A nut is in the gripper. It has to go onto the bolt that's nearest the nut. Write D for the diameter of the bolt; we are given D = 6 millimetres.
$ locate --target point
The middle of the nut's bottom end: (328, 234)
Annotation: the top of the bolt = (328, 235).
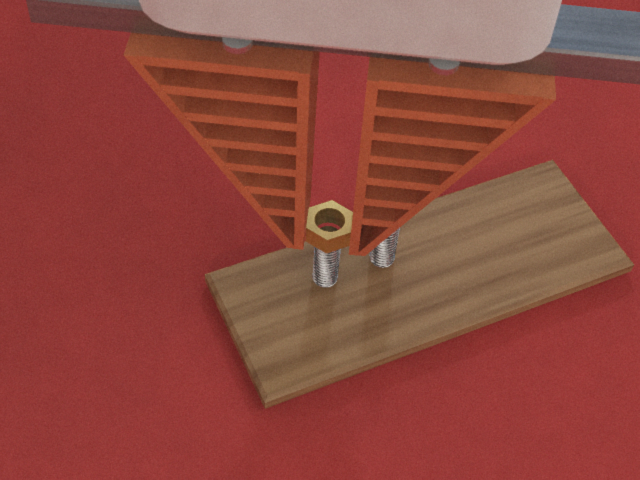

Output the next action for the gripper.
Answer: It's lined up and straight, so slide it straight on.
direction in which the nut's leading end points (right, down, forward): [-0.04, 0.61, 0.79]

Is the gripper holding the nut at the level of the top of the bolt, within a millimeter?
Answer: yes
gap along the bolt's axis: 0.2 mm
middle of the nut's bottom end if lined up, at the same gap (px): (328, 235)
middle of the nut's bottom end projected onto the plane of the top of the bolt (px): (328, 235)
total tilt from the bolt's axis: 0.3 degrees
